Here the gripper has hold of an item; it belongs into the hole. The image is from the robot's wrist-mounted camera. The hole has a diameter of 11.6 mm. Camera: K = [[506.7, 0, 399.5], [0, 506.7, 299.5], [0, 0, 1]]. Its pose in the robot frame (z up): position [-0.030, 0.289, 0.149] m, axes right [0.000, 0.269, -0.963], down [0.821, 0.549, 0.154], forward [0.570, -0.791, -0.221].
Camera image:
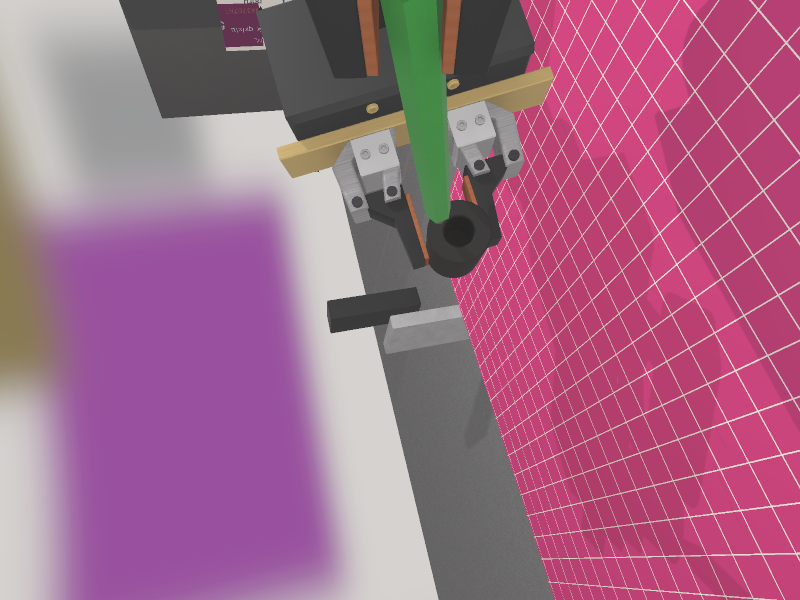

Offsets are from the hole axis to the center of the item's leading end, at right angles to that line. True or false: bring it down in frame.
True
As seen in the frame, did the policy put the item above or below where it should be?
Above
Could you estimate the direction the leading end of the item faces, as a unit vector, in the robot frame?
[0.66, -0.69, -0.31]
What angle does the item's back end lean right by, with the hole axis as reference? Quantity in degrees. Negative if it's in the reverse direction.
-4
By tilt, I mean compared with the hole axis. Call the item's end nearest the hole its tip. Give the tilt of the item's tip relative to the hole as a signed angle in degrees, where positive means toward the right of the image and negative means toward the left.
+4°
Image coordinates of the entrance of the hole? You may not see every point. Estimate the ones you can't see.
[459, 231]
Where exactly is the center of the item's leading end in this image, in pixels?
[439, 223]
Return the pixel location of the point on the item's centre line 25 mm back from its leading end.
[437, 202]
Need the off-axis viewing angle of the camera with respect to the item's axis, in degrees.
16
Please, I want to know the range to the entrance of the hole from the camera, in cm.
19.0 cm
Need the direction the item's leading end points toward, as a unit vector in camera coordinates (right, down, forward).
[0.11, 0.12, 0.99]
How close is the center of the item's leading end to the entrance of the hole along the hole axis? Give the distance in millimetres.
Can't tell exactly when looking along the axis: roughly 0 to 8 mm. A look from the side would help.
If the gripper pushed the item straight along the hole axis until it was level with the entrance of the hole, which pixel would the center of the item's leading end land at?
[439, 224]
